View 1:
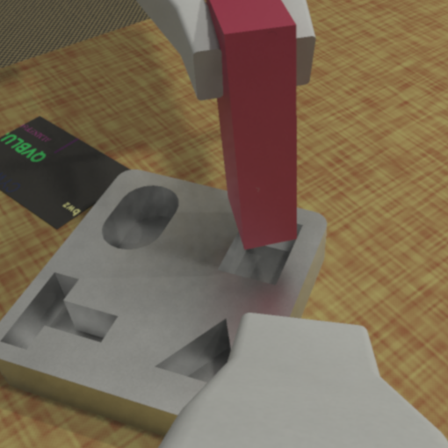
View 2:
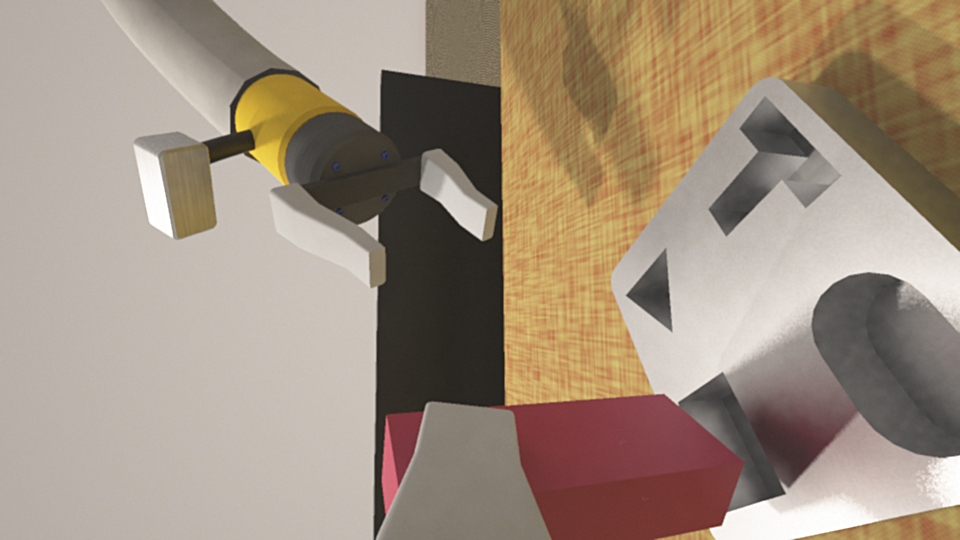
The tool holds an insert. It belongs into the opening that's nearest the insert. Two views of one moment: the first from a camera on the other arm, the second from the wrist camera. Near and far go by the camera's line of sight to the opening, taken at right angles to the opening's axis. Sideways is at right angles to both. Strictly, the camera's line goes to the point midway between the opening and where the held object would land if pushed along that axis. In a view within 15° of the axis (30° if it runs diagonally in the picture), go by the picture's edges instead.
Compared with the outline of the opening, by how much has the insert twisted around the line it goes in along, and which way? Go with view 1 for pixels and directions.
Anticlockwise, 34°.

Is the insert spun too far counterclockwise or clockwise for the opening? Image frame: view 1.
Counterclockwise

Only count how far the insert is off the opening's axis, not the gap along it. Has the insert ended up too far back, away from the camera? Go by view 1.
Yes
